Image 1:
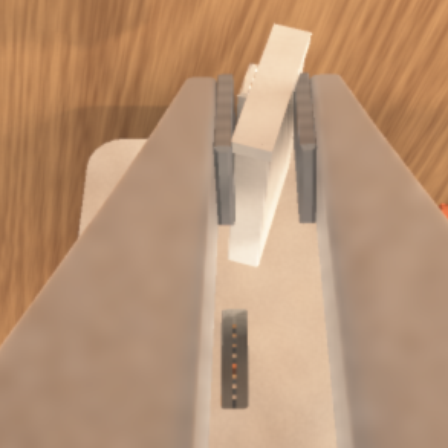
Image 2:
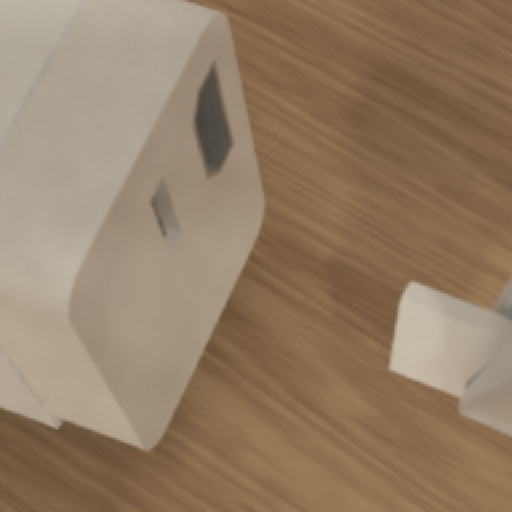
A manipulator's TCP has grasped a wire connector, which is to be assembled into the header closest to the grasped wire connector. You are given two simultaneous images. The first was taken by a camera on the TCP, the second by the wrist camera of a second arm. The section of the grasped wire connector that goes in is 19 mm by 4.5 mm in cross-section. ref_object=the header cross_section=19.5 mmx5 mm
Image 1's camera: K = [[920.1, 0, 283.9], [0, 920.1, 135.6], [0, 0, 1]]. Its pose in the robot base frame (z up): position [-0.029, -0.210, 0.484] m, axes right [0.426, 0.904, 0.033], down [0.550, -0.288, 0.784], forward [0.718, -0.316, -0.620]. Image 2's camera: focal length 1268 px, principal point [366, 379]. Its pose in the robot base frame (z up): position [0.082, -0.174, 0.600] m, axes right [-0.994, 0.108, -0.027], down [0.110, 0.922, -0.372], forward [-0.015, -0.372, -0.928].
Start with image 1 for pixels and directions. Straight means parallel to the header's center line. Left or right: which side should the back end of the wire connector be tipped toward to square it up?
Left
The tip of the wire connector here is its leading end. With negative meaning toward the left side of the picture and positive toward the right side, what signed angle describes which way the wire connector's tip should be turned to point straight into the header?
+2°
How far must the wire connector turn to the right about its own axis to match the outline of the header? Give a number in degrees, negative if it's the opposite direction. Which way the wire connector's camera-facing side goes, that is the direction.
+16
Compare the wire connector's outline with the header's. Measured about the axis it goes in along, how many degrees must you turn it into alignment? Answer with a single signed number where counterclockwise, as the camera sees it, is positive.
+16 degrees
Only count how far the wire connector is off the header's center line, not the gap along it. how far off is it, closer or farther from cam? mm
farther, 2.9 mm
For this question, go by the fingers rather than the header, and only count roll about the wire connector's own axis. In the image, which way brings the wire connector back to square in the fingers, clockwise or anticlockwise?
anticlockwise
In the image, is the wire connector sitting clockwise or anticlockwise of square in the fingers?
clockwise
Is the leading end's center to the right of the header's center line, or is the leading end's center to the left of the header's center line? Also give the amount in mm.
Right, 3.7 mm
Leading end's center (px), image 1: [259, 210]
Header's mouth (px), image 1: [234, 357]
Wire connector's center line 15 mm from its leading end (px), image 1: [266, 148]
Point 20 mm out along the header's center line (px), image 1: [234, 304]
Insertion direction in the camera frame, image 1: [-0.04, 0.62, 0.78]
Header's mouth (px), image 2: [166, 217]
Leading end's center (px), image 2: [399, 326]
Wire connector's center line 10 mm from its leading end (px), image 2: [455, 348]
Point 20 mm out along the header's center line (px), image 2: [275, 254]
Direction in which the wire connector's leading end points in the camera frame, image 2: [-0.92, -0.36, 0.17]
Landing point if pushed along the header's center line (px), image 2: [160, 243]
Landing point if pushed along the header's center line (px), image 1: [254, 342]
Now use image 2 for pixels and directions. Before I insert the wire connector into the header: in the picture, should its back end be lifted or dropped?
Lifted
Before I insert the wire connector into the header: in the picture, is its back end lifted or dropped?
Dropped
